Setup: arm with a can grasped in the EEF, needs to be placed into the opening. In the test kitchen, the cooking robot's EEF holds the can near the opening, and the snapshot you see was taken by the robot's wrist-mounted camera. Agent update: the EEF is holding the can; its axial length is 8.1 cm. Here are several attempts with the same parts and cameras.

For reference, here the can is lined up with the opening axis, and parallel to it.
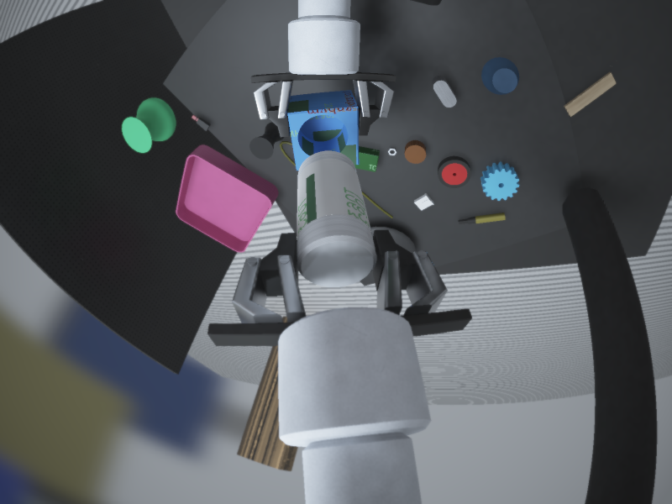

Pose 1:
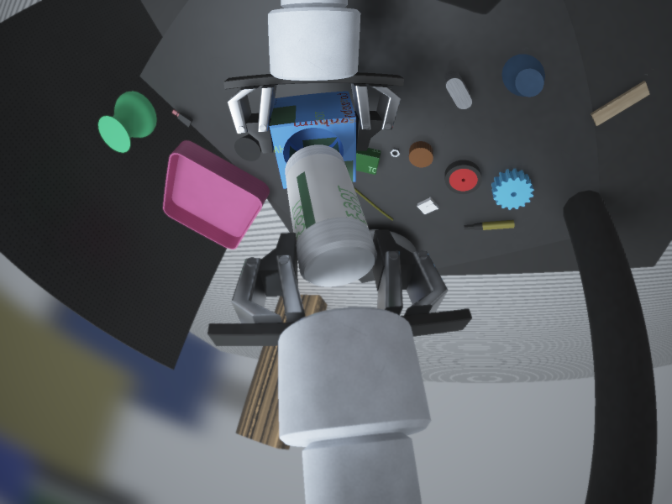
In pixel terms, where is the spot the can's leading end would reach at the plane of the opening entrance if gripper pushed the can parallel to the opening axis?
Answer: [314, 156]

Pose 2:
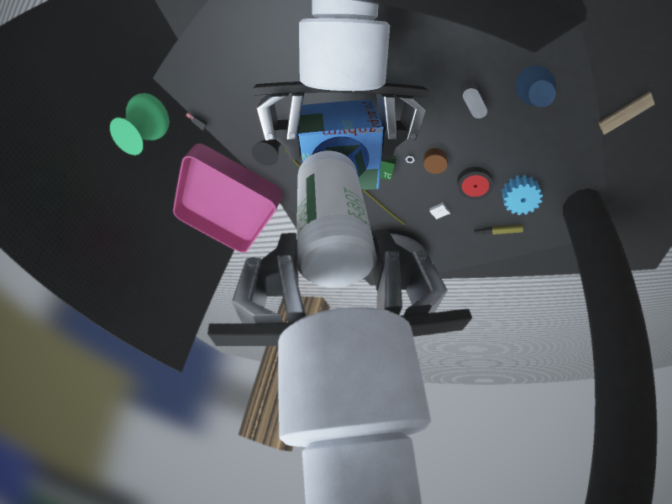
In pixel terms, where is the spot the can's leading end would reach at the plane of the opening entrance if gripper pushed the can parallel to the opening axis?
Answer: [326, 164]

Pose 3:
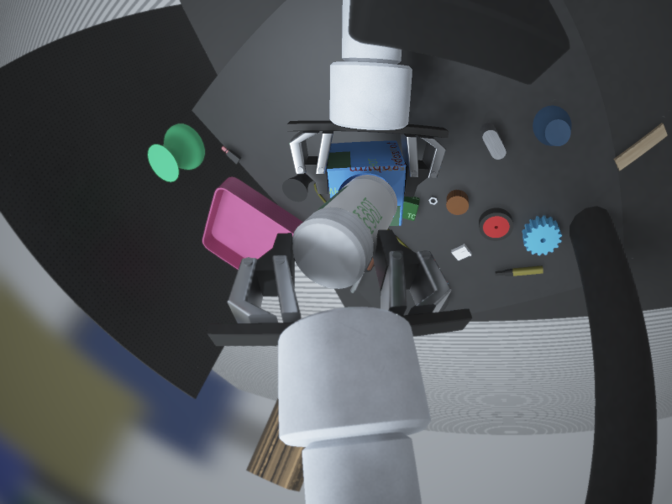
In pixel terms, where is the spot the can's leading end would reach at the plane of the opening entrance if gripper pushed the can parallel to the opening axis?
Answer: [369, 190]

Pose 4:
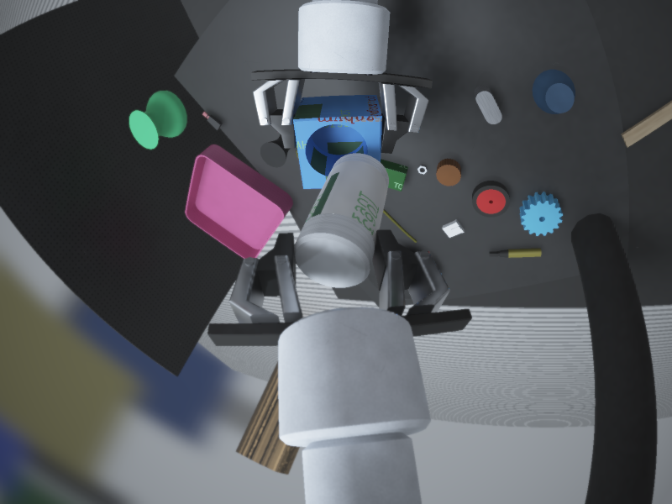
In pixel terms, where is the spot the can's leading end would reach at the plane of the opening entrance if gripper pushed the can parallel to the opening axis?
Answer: [360, 171]

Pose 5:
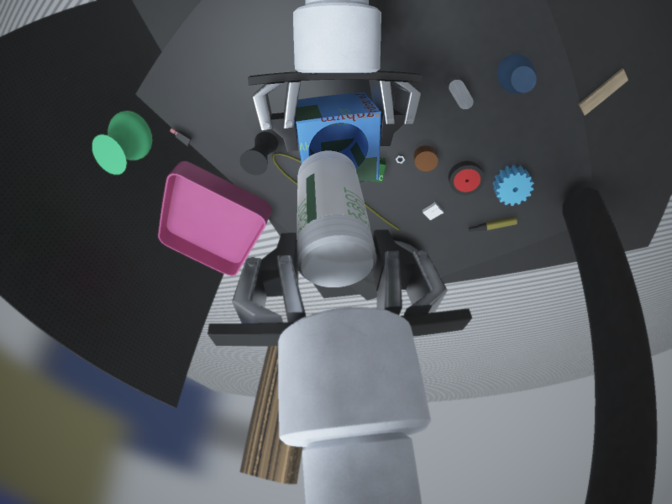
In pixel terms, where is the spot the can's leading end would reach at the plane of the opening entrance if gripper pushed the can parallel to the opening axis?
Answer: [324, 166]
